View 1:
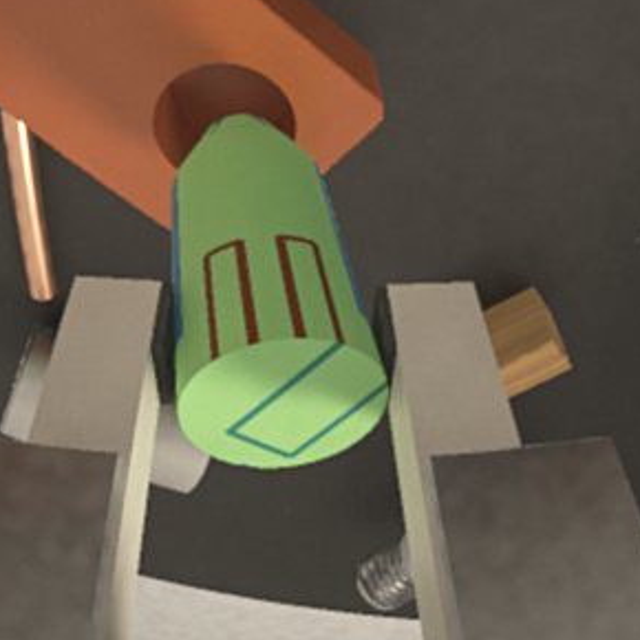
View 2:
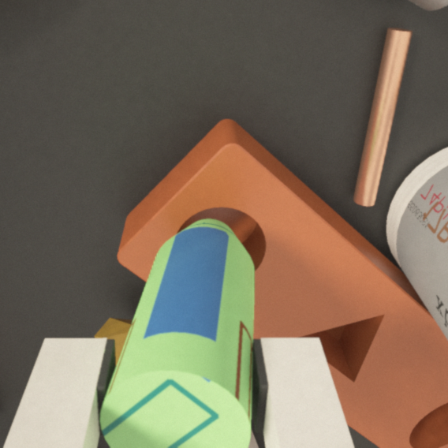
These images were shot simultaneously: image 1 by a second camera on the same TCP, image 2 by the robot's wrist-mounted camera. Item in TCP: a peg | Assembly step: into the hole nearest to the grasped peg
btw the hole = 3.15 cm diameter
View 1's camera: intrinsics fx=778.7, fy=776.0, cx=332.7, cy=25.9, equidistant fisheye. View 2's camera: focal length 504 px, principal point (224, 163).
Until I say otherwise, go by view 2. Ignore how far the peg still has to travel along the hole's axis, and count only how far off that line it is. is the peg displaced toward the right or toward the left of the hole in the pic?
toward the left

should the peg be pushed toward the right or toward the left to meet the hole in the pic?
toward the right

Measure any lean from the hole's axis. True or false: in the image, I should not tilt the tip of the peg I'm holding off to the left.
False

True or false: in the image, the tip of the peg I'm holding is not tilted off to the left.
True

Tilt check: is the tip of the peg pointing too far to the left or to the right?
right

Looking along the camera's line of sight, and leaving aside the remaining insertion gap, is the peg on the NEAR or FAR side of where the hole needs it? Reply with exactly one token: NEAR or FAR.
NEAR

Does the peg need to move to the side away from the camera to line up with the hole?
Yes
